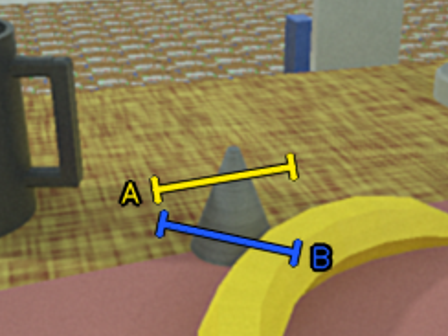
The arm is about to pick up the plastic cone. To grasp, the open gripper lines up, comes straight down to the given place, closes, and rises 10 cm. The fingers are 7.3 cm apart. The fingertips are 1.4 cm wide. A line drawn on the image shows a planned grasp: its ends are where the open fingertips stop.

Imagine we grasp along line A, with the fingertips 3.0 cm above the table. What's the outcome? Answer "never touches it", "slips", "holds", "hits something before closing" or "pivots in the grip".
slips
